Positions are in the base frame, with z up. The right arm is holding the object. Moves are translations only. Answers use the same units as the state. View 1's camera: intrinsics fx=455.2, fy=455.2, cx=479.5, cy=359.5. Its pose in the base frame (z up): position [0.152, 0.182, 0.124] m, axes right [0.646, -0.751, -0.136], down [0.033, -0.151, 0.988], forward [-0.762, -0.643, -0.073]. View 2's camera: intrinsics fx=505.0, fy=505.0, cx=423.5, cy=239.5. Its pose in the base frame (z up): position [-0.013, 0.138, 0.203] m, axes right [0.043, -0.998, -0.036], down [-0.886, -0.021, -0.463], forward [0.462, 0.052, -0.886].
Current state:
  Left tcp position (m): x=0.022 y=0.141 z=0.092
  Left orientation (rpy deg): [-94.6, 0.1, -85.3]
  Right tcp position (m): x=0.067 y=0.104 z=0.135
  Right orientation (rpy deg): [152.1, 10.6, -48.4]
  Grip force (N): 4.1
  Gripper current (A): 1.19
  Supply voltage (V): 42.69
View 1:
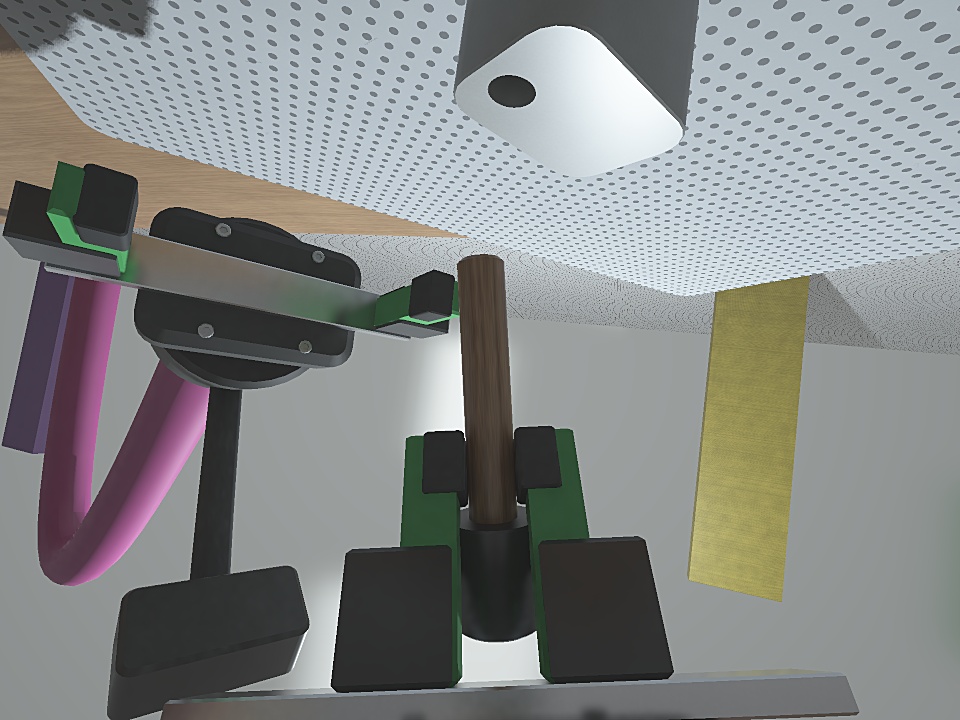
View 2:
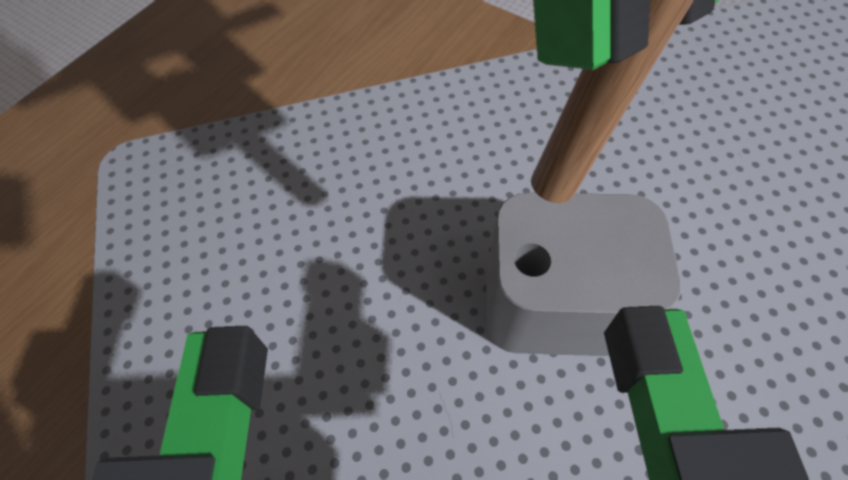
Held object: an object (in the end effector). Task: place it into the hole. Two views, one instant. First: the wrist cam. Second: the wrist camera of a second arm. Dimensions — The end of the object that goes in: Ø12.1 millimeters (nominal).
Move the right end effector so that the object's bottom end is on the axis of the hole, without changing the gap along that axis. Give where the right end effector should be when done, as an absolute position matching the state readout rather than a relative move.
x=0.068 y=0.102 z=0.135
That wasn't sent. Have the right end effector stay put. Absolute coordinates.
x=0.067 y=0.104 z=0.135
